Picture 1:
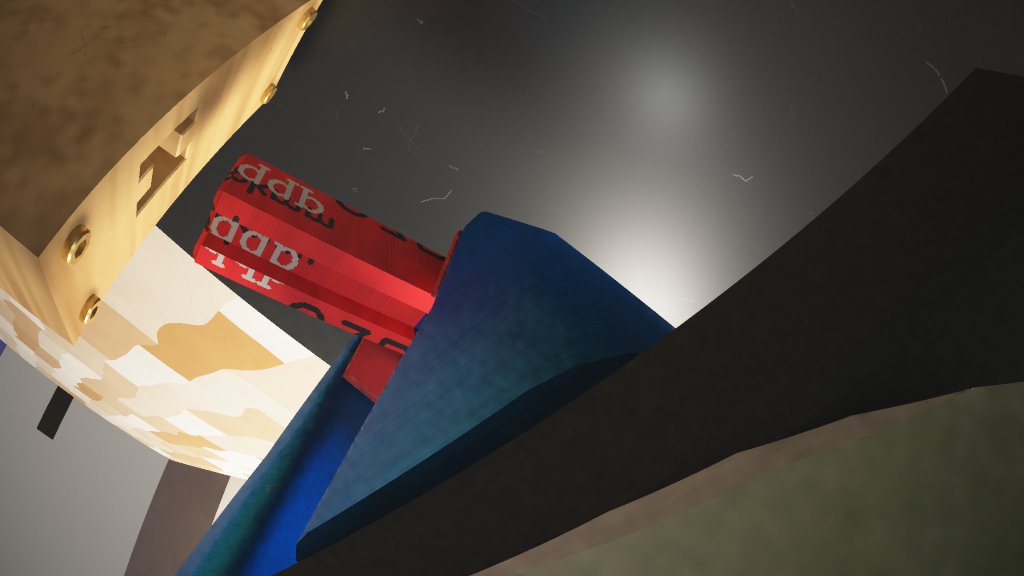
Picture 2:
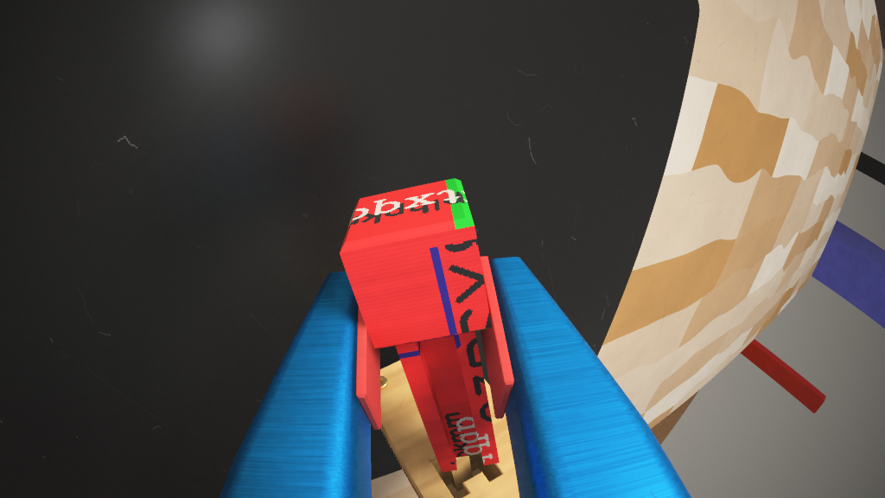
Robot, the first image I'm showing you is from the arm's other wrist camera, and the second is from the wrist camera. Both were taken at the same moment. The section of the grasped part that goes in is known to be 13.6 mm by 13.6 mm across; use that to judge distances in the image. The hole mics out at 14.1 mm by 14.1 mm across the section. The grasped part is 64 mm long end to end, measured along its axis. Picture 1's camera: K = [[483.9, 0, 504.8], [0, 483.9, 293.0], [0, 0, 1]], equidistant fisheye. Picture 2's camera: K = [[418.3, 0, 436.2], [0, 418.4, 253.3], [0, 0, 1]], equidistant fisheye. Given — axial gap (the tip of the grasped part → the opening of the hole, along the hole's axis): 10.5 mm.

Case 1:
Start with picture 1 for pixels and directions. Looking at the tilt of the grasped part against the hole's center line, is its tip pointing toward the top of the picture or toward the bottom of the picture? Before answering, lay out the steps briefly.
Tip at [215, 203]
30 mm back along its center line: [376, 281]
If it were straight, that would be at [368, 304]
The difference has a component of 23.4 px toward the top of the picture
At about 5.97 px/mm, that's 23.4 / 5.97 = 3.9 mm
Its tail end leans asin(3.9 / 30) = 7° that way, so its tip points toward the bottom of the picture
Answer: Down
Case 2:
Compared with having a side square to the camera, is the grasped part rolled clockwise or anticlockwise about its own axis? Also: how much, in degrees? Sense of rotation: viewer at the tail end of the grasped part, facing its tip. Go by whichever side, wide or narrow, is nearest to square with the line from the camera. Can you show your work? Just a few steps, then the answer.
Across its tip, its midline runs from [204, 231] to [229, 173]
Square to the camera, that would run from [199, 237] to [232, 169]
So it's rolled about 34° anticlockwise
Answer: Anticlockwise, 34 deg
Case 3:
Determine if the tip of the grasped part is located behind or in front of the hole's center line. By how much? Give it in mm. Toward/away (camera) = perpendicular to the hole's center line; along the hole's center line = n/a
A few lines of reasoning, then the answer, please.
Picture 1: tip at [215, 203], hole at [166, 161]
Picture 2: tip at [468, 447], hole at [465, 467]
Let g be the gap along the axis, d the offset away from picture 1's camera, and s the offset downward in picture 1
s ≈ 0.9 mm
In picture 1 it looks 10.5 mm out along the axis: 0.96 g + 0.29 d = 10.5
In picture 2 it looks 1.6 mm across the axis (right is positive): 0.61 d + 0.79 s = 1.6
Solving: g = 10.5 mm, d = 1.5 mm
Answer: Behind, 1.5 mm
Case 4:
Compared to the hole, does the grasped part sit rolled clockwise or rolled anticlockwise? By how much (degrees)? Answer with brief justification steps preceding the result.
Across its tip, its midline runs from [204, 231] to [229, 173]
Matched to the hole, that would run from [209, 221] to [223, 182]
So it's rolled about 24° clockwise
Answer: Clockwise, 24 deg
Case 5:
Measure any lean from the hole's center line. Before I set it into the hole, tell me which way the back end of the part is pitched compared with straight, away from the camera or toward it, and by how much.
Away from the camera by 5°
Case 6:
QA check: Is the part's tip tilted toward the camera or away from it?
The tip is tilted 5° toward the camera.
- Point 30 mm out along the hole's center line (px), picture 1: [318, 265]
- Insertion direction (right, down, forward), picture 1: [-0.74, -0.52, -0.43]
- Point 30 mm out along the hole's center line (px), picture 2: [454, 411]
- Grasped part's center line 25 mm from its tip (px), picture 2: [450, 380]
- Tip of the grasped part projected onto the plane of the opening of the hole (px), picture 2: [471, 463]
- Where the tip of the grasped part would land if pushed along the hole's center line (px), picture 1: [165, 167]
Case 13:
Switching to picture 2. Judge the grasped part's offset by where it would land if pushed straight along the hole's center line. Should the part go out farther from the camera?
No
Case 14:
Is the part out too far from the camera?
Yes
